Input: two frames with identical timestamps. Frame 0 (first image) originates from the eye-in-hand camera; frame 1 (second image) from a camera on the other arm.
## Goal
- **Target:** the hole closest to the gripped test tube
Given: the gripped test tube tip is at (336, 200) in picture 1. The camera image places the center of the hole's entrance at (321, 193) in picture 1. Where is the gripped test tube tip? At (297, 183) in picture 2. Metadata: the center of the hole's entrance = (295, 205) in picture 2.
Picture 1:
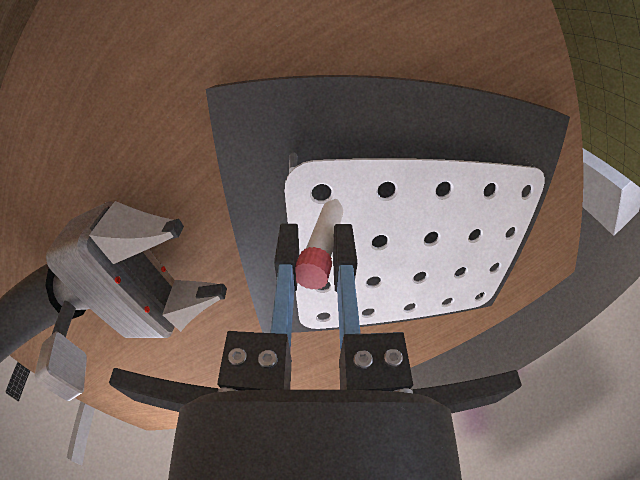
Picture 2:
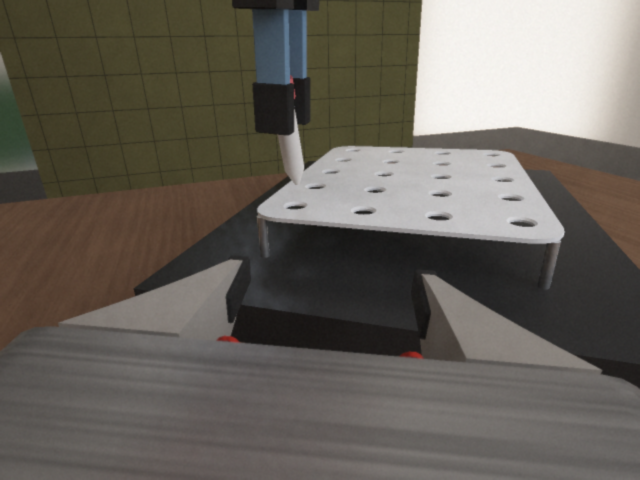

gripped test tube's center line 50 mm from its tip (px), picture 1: (313, 266)
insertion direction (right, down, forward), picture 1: [-0.08, -0.62, 0.78]
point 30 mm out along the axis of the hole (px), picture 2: (292, 149)
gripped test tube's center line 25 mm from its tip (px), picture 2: (289, 141)
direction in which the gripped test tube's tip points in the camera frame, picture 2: [0.12, 0.76, 0.64]
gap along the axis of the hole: 10.0 mm
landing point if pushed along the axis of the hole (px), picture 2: (298, 201)
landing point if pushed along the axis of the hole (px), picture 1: (333, 191)
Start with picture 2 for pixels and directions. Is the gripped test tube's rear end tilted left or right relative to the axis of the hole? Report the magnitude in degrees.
left, 6°
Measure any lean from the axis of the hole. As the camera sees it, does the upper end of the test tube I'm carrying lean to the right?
No
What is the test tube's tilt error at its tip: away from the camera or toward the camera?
The tip is off by 16° away from the camera.
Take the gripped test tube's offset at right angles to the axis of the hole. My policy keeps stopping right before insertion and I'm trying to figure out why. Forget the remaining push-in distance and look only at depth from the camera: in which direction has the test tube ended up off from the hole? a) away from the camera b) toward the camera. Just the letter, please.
a
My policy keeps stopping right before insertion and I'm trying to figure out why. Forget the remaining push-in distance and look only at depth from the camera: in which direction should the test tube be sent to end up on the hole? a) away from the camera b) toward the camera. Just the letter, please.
b
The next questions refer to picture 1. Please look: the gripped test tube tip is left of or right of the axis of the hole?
right
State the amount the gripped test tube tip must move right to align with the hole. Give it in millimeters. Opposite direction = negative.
-6.5
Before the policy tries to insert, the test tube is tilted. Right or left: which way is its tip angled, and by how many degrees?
Right, 16 degrees
